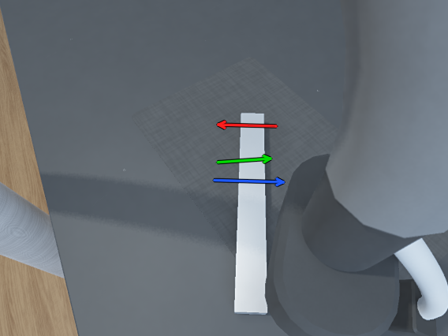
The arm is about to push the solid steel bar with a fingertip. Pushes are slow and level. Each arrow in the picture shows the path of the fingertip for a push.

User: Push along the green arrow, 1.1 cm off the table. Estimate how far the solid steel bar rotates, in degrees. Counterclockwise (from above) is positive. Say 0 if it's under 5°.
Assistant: -19

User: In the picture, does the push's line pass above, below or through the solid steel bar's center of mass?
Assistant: Above it

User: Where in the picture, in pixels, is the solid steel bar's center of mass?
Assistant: [251, 198]

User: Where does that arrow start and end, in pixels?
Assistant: From [217, 162] to [270, 158]
